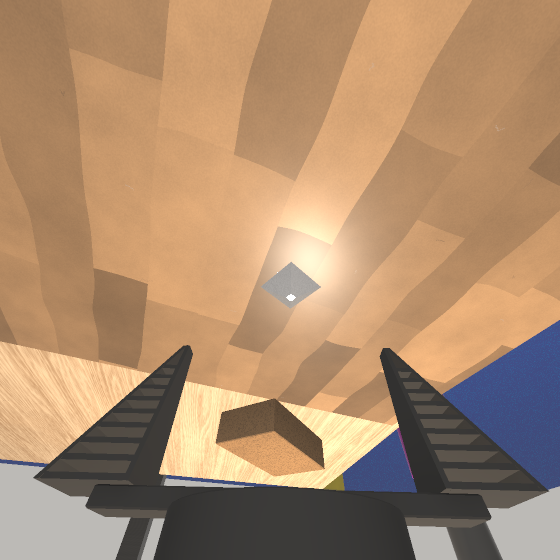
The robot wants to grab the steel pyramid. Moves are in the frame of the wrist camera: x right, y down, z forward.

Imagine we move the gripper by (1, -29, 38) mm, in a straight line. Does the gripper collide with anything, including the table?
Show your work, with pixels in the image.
Path of the gripper's tip: (285, 350) to (285, 291)
Height above the table: 54 mm to 6 mm
Nothing is in the way.
Answer: No

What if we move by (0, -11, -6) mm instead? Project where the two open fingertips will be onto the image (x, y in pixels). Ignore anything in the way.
(187, 330) and (385, 333)

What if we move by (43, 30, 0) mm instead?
(273, 407) and (464, 410)

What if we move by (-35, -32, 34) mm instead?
(156, 286) and (306, 287)

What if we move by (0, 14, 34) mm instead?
(209, 356) and (359, 359)
